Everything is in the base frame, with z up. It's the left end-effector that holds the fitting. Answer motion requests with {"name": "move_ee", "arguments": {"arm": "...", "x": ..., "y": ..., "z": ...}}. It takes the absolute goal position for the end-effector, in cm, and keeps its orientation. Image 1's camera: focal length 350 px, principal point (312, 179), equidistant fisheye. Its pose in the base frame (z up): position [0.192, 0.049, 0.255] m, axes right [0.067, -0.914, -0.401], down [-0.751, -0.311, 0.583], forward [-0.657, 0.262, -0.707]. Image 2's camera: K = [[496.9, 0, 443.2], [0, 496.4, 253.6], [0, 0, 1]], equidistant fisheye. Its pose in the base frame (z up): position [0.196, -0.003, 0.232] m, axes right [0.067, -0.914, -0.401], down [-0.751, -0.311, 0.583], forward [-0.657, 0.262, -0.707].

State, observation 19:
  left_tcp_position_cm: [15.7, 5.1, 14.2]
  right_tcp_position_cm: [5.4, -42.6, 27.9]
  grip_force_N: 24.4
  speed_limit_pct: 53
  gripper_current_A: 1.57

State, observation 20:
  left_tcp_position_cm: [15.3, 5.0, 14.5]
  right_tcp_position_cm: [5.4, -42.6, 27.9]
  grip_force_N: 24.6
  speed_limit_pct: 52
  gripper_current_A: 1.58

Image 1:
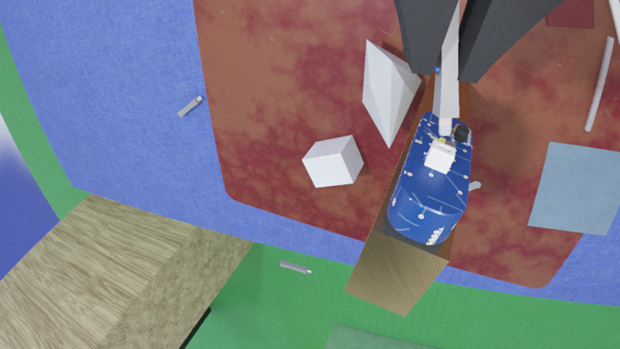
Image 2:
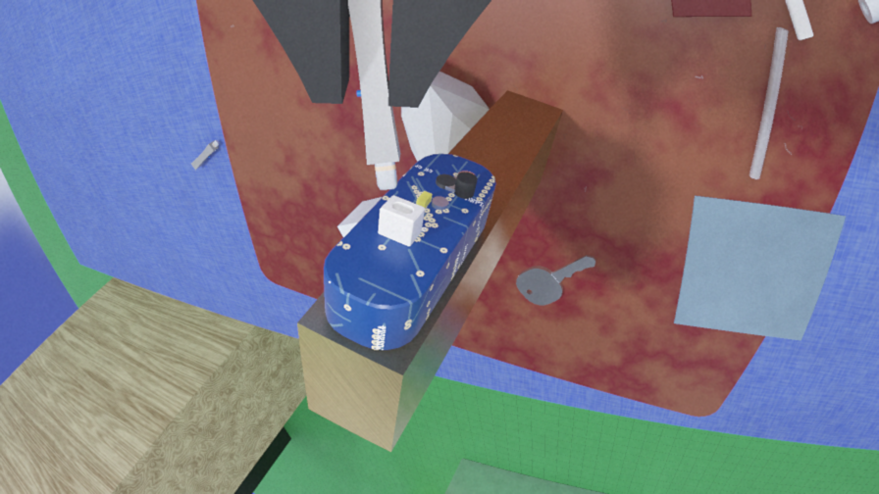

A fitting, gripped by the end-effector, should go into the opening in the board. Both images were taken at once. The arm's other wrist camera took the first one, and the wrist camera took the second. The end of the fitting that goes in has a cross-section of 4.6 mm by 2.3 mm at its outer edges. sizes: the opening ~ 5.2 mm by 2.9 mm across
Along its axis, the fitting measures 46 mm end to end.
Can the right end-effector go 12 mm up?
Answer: {"name": "move_ee", "arguments": {"arm": "right", "x": 5.4, "y": -42.6, "z": 29.1}}
